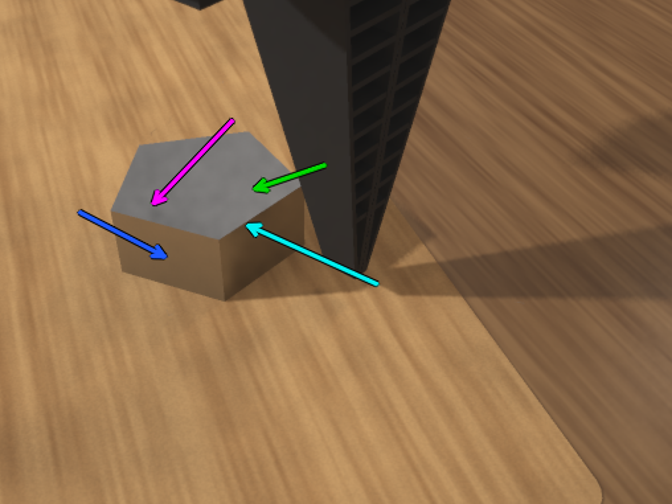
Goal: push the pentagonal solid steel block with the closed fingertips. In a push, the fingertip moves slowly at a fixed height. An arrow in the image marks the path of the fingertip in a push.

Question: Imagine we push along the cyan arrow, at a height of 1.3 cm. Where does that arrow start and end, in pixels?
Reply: From [376, 284] to [248, 225]

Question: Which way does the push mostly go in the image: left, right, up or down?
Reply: left

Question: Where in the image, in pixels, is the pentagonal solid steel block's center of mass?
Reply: [207, 210]

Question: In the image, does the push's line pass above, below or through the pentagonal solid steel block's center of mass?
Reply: Through it

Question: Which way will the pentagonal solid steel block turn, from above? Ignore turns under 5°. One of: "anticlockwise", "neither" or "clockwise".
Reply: neither
